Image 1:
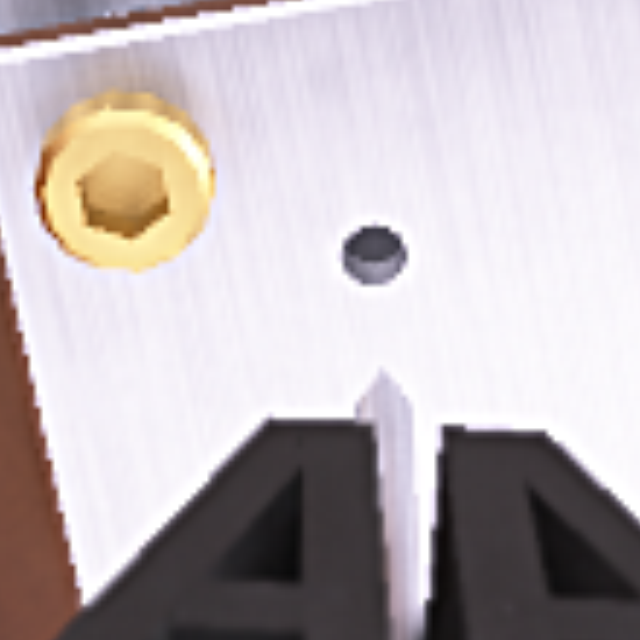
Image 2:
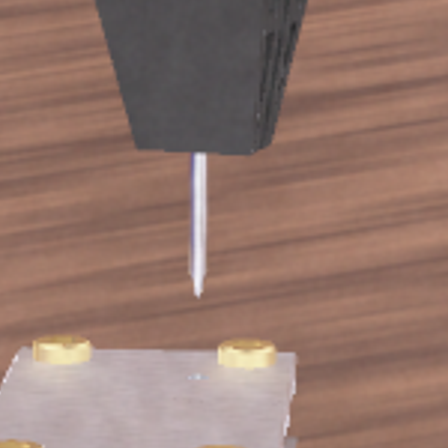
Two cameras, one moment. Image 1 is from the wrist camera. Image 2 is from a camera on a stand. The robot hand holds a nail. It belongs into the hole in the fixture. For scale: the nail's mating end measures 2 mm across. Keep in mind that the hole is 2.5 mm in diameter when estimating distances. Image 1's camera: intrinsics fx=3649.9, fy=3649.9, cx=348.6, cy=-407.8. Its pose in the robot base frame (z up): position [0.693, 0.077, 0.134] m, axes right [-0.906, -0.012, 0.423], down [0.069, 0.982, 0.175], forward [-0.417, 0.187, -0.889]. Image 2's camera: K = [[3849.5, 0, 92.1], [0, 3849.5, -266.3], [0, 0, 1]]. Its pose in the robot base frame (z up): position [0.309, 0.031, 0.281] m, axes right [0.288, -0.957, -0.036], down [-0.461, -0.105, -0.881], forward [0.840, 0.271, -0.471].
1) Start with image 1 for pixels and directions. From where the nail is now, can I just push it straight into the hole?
Yes. It's lined up and straight, so guide it straight in.
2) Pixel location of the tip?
(382, 371)
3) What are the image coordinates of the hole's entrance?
(374, 255)
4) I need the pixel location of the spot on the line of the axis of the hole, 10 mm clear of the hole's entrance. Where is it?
(378, 384)
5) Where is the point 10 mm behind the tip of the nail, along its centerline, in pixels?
(387, 520)
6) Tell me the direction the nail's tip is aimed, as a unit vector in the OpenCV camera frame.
[-0.01, -0.28, 0.96]
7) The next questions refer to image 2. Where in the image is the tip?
(198, 296)
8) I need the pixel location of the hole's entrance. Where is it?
(198, 377)
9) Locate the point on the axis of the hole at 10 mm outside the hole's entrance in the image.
(198, 287)
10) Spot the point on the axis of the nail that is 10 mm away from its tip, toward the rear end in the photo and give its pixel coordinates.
(198, 206)
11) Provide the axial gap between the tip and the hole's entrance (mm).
9 mm
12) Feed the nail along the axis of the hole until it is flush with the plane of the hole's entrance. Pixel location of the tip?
(198, 377)
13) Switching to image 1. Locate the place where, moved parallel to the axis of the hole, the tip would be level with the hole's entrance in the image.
(378, 255)
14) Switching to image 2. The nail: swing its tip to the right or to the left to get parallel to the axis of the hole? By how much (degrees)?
0°
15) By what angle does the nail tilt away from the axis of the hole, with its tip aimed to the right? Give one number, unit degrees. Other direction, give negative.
0
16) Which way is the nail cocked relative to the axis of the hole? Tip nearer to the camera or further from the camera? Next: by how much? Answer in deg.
0°
